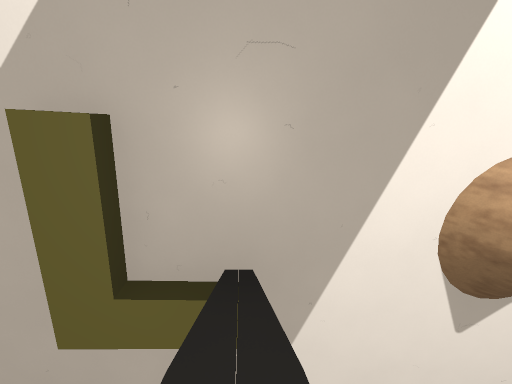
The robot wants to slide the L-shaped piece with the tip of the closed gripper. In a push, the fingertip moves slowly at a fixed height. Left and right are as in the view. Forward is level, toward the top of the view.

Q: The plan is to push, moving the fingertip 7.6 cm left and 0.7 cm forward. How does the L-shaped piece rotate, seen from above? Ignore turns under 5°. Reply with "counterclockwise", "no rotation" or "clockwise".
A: no rotation
